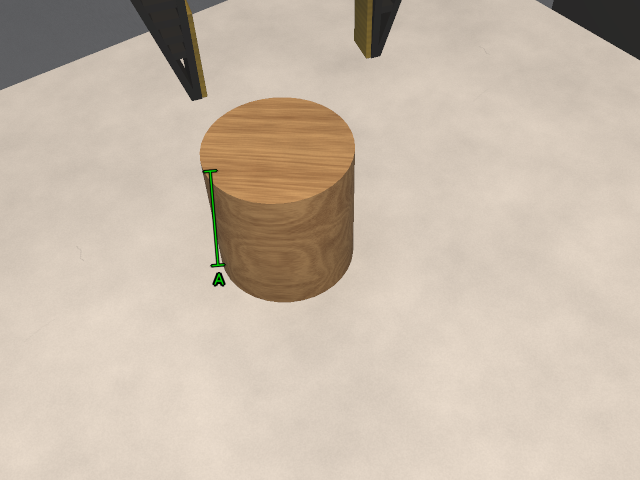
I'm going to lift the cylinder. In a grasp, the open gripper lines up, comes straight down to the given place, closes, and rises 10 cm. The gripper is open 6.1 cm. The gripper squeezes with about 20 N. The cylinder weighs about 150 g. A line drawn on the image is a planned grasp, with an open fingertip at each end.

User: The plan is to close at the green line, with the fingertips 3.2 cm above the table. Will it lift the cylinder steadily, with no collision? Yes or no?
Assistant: No
